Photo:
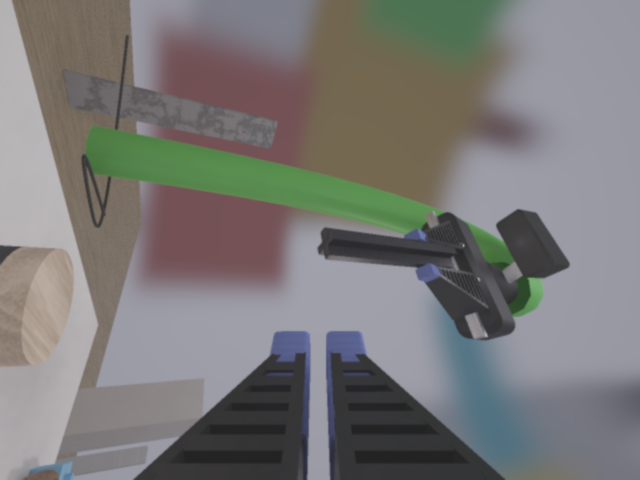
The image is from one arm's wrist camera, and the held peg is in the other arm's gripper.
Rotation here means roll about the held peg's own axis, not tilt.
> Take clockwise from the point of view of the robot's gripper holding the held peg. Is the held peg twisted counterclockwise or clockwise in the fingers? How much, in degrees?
1° clockwise
